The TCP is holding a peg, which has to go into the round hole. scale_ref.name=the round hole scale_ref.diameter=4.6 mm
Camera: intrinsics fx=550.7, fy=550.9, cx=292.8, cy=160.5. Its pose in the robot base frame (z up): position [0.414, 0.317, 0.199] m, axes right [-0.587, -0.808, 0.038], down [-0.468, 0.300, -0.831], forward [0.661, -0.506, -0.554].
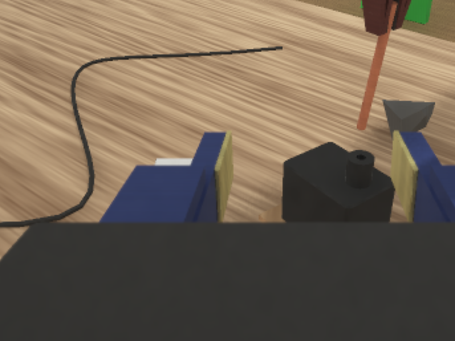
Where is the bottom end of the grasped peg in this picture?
[361, 127]
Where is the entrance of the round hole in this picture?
[361, 157]
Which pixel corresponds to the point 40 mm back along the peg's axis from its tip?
[380, 50]
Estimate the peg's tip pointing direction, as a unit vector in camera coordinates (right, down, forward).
[-0.13, 0.78, 0.61]
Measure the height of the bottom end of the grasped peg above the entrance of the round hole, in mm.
15.5 mm
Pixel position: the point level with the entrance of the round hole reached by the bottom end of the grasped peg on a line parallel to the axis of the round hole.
[357, 155]
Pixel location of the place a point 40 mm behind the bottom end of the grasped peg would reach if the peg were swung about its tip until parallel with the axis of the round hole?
[371, 46]
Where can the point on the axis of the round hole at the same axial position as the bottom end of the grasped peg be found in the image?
[364, 129]
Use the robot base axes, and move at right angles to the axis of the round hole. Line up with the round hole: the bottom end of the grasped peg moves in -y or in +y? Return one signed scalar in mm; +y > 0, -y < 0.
-0.3
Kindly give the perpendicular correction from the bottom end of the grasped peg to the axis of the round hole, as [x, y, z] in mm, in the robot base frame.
[-2.2, -0.3, 0.0]
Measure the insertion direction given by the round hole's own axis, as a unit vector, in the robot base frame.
[0.00, 0.00, -1.00]
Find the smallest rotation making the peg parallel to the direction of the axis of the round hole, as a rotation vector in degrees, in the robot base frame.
[-2, 7, 0]
